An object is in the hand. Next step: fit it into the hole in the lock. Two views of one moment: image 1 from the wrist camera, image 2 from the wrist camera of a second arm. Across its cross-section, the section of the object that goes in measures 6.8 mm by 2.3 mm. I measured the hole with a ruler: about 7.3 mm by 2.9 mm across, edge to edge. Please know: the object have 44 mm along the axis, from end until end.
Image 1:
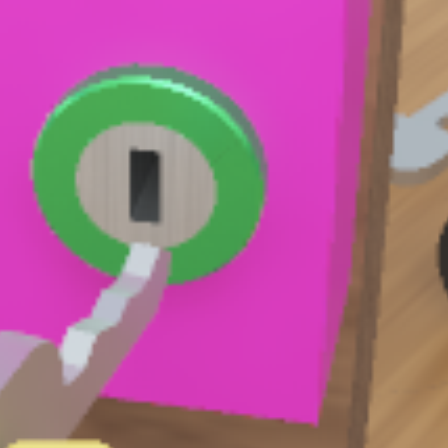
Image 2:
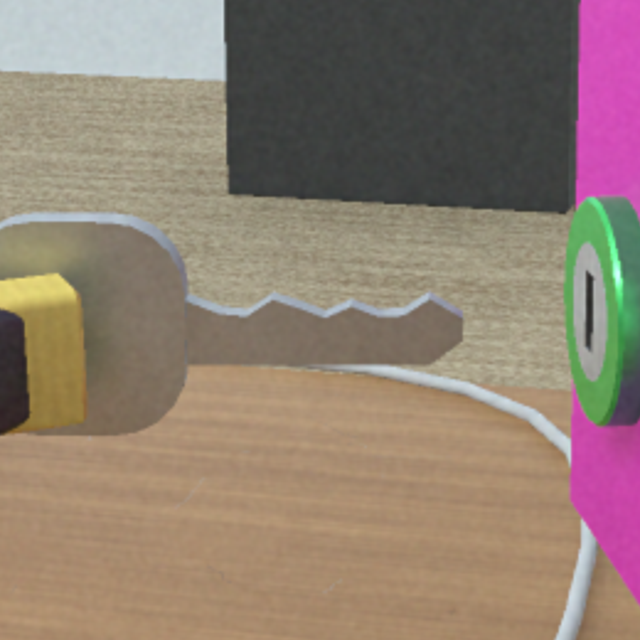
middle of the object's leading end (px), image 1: (157, 258)
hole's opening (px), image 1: (145, 186)
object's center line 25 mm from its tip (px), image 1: (40, 417)
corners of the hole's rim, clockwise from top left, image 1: (130, 148), (161, 151), (160, 223), (129, 220)
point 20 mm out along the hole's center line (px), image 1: (97, 301)
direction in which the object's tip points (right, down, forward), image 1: [0.40, -0.57, 0.72]
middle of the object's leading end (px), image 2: (463, 325)
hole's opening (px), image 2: (589, 311)
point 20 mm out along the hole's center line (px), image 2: (374, 321)
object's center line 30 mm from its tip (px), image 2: (125, 324)
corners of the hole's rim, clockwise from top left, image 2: (586, 269), (594, 277), (592, 354), (585, 345)
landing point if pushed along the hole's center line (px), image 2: (599, 319)
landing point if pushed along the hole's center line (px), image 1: (184, 188)
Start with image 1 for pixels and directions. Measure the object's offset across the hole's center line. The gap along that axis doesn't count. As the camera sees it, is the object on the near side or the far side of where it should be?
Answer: the near side
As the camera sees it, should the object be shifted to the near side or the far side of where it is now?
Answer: the far side
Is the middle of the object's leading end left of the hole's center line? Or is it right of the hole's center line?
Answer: right
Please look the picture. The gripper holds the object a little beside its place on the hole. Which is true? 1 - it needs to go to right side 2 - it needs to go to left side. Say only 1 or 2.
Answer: 2
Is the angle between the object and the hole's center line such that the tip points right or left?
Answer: right
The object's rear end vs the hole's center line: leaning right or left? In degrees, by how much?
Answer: left, 9 degrees
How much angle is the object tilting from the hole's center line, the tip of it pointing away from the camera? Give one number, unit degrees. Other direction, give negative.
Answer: -3
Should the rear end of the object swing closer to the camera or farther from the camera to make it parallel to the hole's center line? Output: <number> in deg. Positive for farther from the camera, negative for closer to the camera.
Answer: -3
